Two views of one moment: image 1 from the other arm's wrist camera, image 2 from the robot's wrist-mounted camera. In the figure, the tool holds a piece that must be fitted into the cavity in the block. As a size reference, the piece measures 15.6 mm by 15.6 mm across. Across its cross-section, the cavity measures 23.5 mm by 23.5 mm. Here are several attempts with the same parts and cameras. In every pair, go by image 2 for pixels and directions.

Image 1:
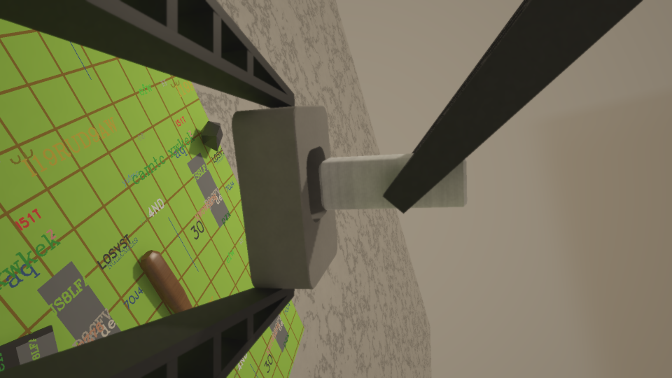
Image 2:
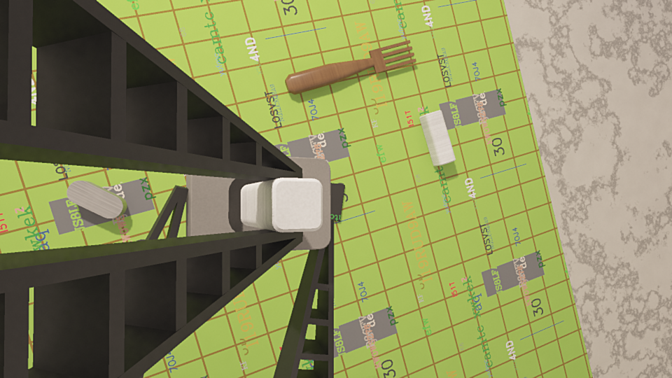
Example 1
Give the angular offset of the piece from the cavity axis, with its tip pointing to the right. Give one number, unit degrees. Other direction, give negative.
0
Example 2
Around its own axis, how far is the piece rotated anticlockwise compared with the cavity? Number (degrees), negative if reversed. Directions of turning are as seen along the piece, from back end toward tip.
0
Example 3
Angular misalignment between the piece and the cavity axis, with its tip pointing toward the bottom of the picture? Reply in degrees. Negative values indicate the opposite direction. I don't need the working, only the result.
0
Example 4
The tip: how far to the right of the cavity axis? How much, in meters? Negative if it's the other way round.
0.000
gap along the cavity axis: 0.002 m

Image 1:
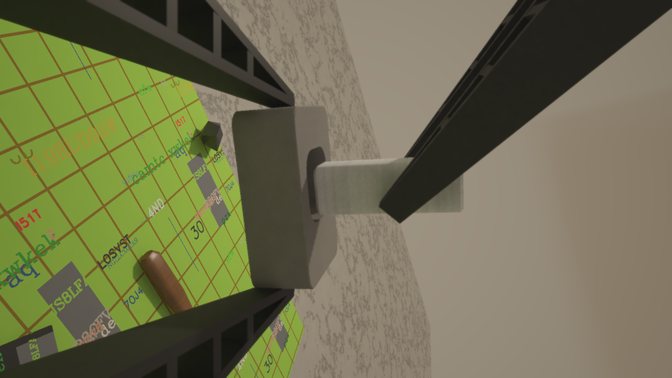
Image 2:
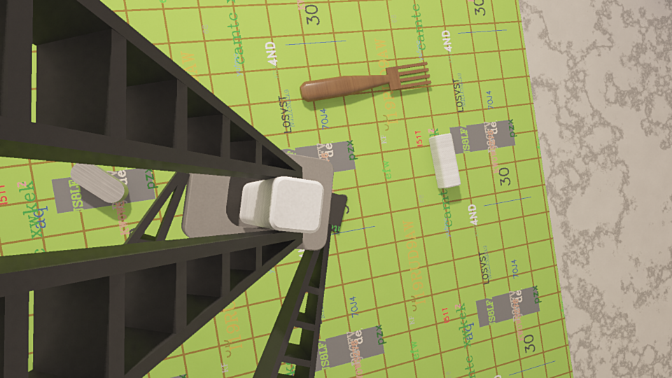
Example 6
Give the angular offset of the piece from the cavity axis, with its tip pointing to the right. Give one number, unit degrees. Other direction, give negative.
0
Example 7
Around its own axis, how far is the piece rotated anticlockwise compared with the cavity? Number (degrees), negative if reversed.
0
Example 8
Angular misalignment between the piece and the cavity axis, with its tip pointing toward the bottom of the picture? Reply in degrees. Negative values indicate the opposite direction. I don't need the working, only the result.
0
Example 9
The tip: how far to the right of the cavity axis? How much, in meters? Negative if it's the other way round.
0.001
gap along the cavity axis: 0.001 m

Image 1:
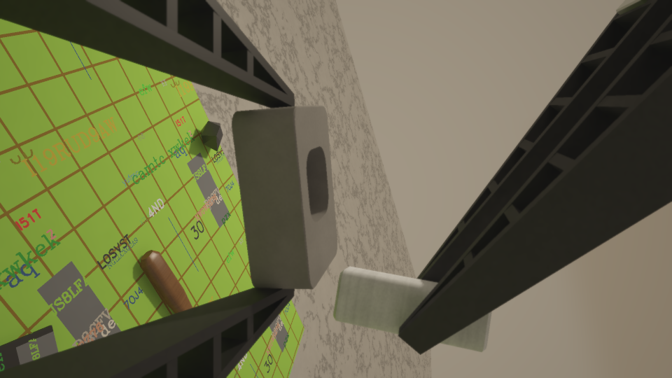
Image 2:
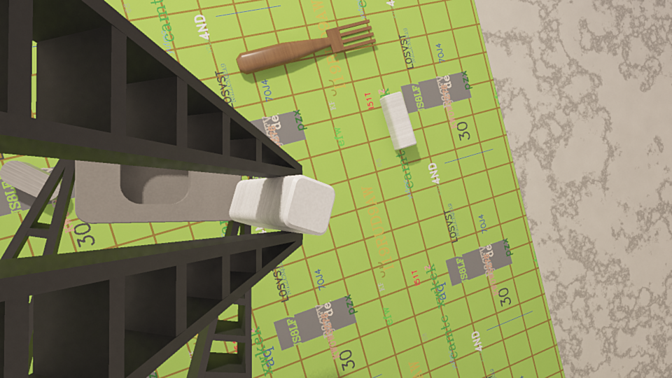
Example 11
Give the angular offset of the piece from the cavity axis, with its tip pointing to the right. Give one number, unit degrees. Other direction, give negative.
-10
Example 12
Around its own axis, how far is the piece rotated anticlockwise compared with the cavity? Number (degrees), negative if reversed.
-16
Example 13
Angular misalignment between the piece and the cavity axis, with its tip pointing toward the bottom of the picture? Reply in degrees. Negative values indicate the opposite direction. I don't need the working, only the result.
-1
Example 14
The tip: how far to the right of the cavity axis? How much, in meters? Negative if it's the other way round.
0.033
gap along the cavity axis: 0.008 m

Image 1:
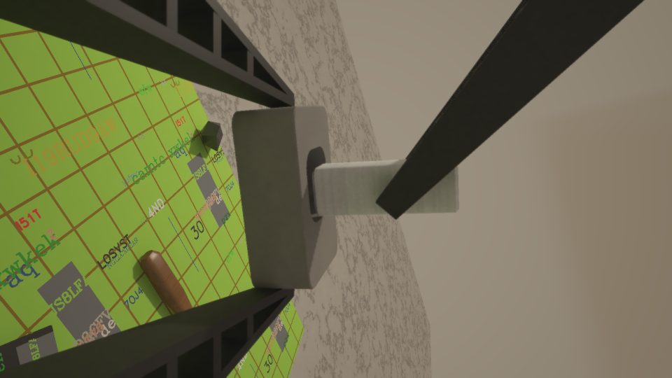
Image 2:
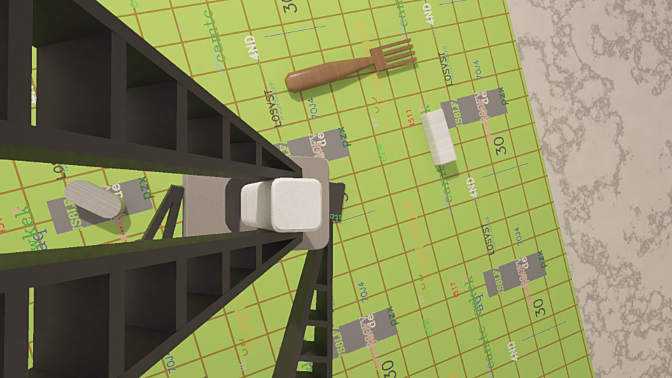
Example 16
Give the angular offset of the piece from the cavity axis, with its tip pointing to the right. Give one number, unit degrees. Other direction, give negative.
0
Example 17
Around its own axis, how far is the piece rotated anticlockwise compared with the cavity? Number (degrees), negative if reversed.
0
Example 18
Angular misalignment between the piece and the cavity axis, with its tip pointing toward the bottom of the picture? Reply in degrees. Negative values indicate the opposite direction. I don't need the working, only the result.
0
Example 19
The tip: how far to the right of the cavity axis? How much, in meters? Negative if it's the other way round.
0.002
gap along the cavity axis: 0.000 m

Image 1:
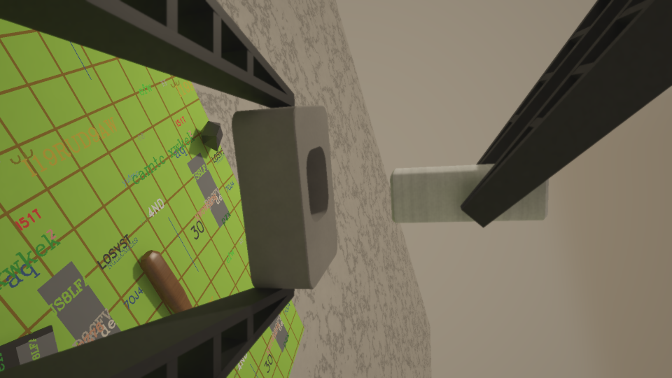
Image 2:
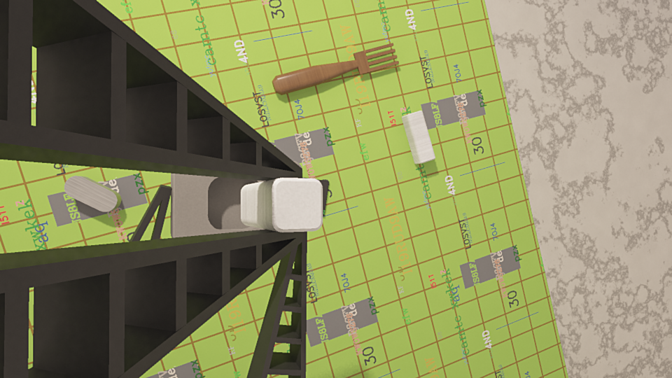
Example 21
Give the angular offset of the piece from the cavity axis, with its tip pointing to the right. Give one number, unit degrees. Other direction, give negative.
0
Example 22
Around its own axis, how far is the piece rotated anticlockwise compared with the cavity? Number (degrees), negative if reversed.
0
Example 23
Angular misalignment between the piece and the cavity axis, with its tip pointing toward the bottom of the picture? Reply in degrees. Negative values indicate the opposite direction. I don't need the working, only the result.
1
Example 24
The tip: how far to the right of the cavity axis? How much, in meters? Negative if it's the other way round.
0.005
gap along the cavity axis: 0.024 m

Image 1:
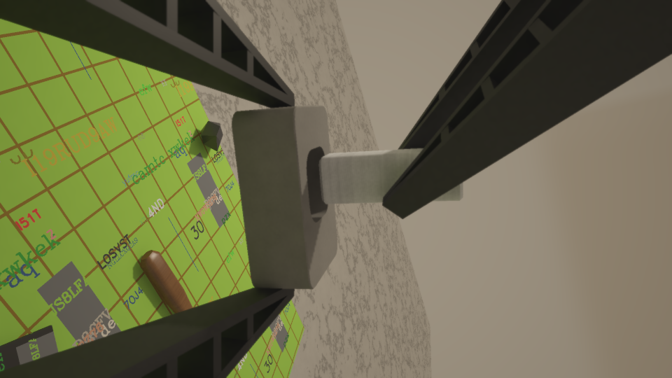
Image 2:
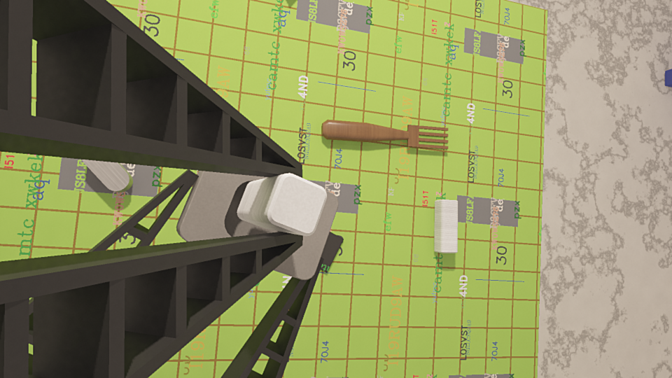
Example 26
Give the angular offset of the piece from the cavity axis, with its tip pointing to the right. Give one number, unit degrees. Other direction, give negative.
0
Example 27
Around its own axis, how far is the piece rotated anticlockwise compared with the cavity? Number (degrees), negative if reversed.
0
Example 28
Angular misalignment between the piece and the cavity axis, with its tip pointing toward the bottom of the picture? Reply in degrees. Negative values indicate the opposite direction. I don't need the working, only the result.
0
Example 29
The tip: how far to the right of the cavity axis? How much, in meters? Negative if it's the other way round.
0.000
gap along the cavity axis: 0.002 m
